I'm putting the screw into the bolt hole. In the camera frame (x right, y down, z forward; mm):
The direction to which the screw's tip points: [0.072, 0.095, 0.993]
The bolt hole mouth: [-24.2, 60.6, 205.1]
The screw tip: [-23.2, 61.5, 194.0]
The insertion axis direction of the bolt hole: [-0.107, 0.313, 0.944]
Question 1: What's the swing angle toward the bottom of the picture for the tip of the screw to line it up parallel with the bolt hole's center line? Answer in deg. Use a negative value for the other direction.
12.9

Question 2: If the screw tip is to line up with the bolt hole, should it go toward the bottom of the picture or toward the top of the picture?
Up

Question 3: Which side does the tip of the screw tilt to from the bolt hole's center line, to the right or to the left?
Right
